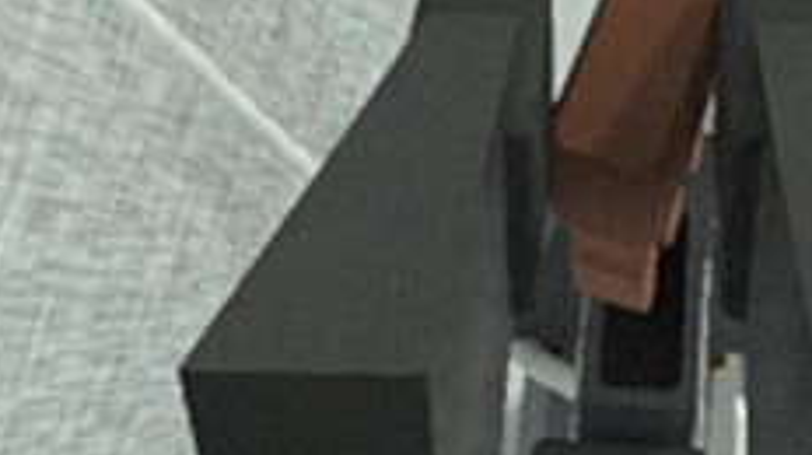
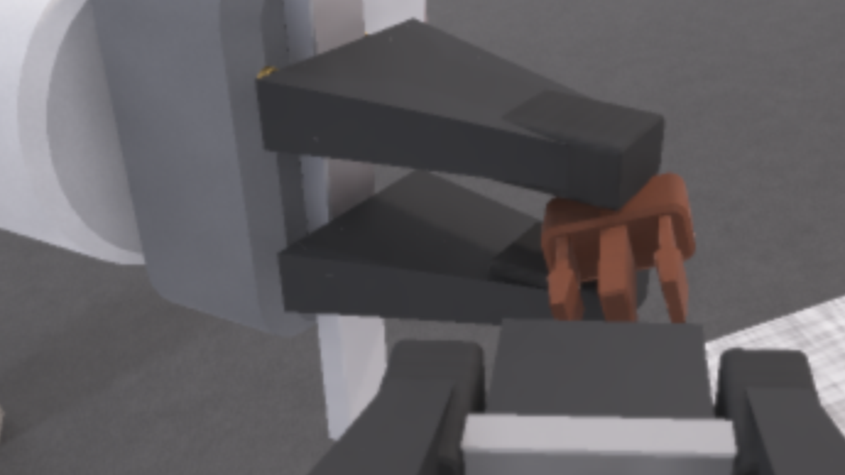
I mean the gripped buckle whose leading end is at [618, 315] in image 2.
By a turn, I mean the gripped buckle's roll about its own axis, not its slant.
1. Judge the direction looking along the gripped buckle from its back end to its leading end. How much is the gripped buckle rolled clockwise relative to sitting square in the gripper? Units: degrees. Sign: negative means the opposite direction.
17.1
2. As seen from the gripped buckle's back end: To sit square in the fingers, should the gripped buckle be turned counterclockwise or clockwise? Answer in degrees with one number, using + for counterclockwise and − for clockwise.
17.1
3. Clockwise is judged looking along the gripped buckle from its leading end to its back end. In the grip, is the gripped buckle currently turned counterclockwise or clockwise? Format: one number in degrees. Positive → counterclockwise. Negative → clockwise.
17.1
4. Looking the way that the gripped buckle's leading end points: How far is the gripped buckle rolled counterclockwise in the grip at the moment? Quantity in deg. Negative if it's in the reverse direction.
-17.1
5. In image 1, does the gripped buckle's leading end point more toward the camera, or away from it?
Away
